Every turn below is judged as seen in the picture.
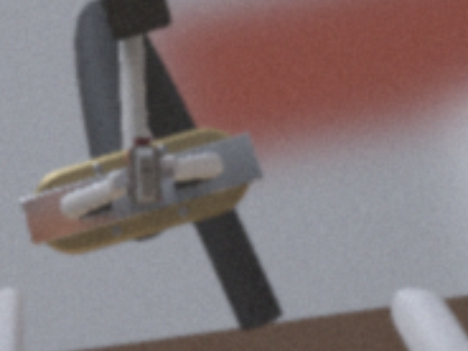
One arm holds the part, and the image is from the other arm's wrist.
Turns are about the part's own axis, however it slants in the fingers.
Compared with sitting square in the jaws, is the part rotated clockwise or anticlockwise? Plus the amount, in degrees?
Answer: 15° clockwise
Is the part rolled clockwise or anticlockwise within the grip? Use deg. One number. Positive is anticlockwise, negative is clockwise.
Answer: -15
